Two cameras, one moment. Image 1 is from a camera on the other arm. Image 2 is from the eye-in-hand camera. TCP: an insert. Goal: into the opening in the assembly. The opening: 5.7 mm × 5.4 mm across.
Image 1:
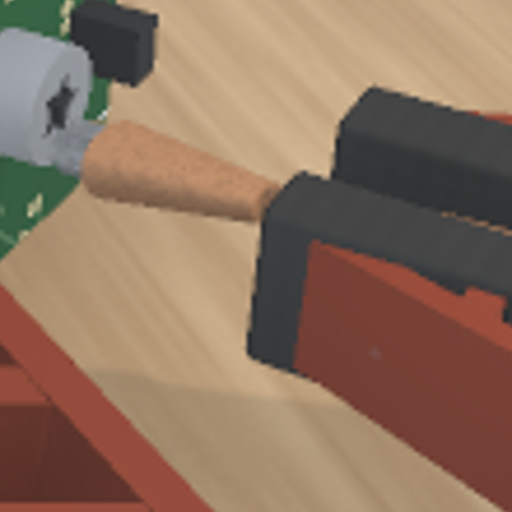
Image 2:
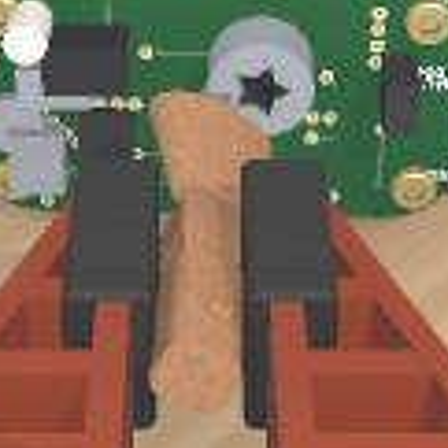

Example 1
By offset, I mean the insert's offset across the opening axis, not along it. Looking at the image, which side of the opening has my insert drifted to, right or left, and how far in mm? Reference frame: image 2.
Left, 5.4 mm
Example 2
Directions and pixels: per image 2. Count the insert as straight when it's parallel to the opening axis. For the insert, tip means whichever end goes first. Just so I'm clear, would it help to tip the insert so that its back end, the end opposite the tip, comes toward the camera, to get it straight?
No
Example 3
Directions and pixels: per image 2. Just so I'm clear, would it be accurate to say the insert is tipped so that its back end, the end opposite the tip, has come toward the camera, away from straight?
Yes
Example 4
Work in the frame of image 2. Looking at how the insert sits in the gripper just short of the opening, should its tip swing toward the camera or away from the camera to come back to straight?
Its tip should swing 2° toward the camera.
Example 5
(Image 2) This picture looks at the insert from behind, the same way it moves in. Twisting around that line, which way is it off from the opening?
Clockwise.
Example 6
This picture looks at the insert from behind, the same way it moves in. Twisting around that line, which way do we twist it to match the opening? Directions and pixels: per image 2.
Counterclockwise.
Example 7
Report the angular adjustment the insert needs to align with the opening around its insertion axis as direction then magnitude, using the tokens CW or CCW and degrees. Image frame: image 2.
CCW 29
